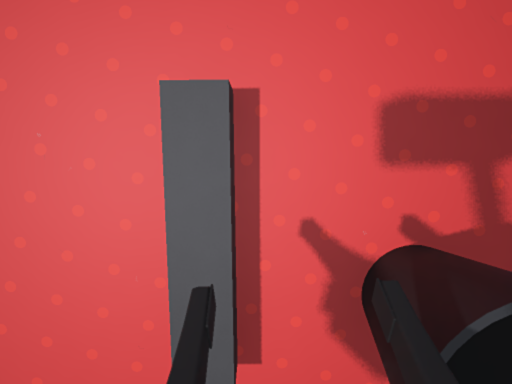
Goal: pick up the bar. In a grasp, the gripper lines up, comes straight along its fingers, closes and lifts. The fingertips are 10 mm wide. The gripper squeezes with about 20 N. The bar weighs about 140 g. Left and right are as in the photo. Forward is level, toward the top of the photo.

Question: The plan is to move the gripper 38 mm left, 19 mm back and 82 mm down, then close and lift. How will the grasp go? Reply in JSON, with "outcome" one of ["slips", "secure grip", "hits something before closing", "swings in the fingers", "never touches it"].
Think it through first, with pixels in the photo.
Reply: Open fingertips: (165, 263) and (253, 260)
Their height above the table: 9 mm
Way in: clear.
The fingers overlap it by 27 mm from their tips.
Width at the pads: 31 mm
Once gripped, the pads press on it head-on.
Weight: about 140 g
Center of mass: (203, 241)
The pads can hold that.
Answer: {"outcome": "secure grip"}

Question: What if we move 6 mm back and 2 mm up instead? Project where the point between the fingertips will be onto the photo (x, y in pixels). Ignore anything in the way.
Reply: (294, 315)

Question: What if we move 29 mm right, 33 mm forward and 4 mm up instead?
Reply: (400, 186)
